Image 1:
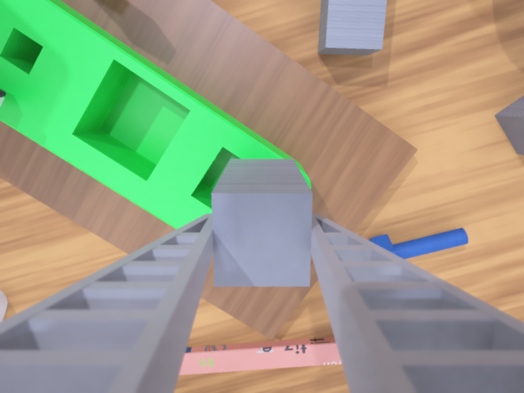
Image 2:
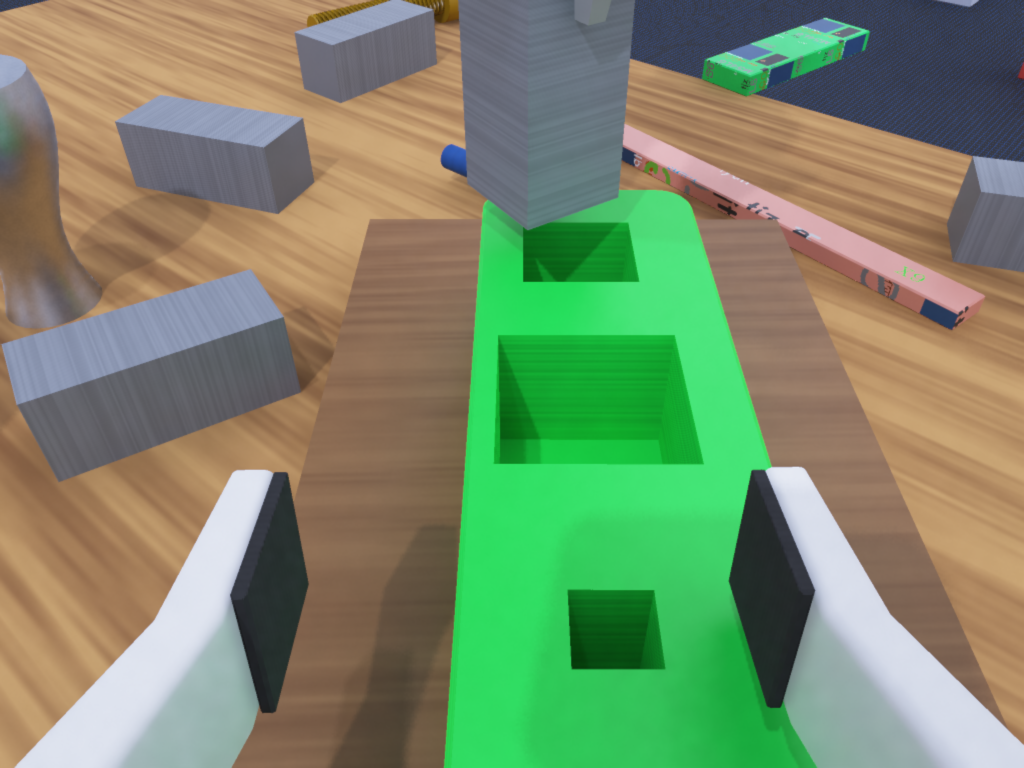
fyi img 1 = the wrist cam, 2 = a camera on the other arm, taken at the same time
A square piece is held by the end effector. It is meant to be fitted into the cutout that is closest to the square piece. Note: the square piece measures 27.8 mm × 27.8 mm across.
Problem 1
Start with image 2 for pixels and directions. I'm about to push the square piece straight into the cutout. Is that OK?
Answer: No. Twist the square piece 34.0° clockwise, as seen from its rear end. Shift the square piece 9.9 mm to the right and 10.6 mm toward the viewer. Then push it straight in.
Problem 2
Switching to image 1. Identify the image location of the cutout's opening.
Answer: (231,187)
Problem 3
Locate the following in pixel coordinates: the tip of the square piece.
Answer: (261,189)
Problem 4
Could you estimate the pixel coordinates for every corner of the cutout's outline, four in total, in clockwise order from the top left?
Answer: (222,146), (272,179), (240,227), (190,195)
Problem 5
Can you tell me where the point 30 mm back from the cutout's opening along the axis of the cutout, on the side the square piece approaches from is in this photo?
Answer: (226,204)
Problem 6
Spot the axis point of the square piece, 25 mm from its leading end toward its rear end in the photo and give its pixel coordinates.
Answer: (261,203)
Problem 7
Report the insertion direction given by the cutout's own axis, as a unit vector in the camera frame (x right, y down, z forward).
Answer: [0.00, -0.24, 0.97]
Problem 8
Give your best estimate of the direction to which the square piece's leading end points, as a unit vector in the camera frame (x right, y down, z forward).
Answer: [0.00, -0.23, 0.97]
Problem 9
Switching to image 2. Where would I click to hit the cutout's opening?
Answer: (578,250)
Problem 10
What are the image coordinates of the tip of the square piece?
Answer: (541,190)
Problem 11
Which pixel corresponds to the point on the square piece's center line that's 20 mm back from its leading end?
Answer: (543,115)
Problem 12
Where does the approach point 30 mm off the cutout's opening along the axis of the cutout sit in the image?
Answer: (584,139)
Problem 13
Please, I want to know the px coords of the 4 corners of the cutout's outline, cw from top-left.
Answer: (523,222), (628,222), (639,282), (523,282)
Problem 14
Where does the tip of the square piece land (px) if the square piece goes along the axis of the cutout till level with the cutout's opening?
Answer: (541,228)
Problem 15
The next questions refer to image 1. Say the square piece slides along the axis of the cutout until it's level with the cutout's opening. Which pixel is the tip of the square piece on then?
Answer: (261,184)
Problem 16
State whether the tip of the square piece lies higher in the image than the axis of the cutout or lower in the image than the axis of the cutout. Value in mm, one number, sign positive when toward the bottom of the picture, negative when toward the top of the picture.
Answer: -1.5
